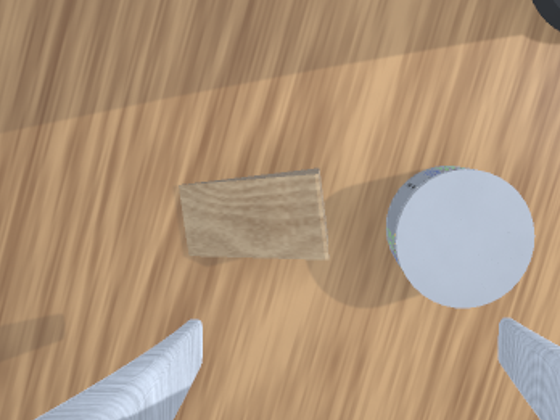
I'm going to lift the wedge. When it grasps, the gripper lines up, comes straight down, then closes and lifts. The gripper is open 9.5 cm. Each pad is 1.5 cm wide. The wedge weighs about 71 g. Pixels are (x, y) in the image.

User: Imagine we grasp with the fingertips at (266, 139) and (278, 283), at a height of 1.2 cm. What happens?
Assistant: It's held firmly, and lifts cleanly.
